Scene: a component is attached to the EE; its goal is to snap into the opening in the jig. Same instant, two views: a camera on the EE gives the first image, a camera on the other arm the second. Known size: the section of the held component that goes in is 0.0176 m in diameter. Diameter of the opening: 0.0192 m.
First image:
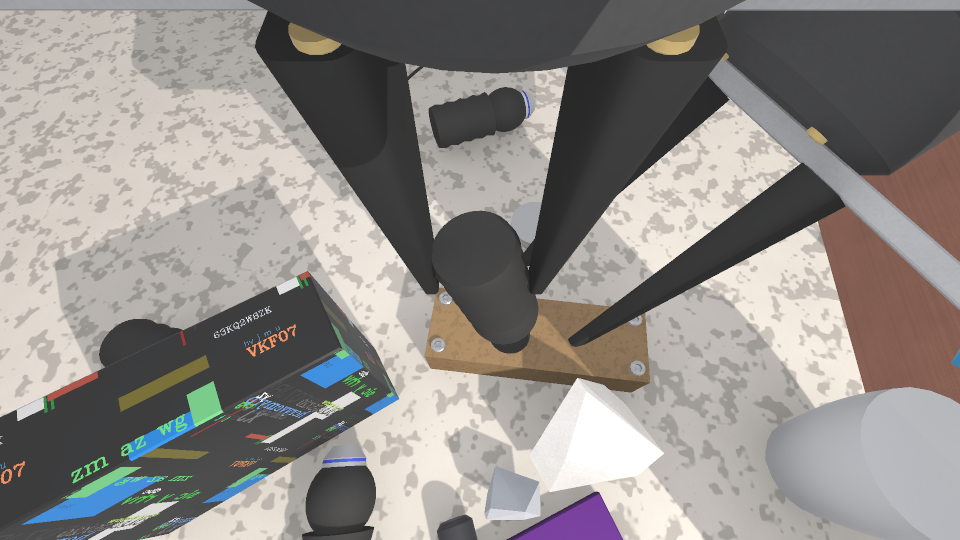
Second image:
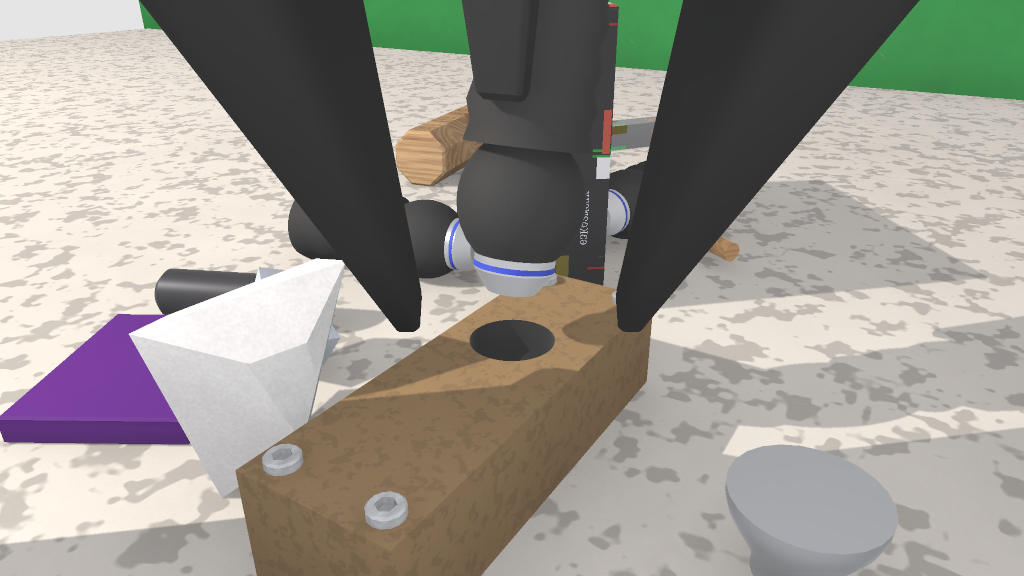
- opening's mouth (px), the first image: (509, 333)
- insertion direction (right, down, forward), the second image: [0.00, 0.91, 0.42]
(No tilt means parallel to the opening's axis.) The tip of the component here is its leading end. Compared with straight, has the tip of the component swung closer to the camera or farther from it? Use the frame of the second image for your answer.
closer
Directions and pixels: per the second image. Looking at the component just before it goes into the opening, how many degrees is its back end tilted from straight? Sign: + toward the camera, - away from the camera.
-11.8°
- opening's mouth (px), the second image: (512, 339)
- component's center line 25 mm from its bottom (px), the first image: (500, 303)
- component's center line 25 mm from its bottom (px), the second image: (524, 175)
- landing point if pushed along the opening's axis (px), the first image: (509, 333)
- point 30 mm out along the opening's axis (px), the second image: (511, 212)
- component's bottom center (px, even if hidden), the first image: (511, 325)
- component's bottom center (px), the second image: (511, 290)
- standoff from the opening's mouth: 12.0 mm
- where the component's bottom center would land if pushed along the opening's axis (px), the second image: (511, 339)
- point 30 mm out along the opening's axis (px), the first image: (514, 309)
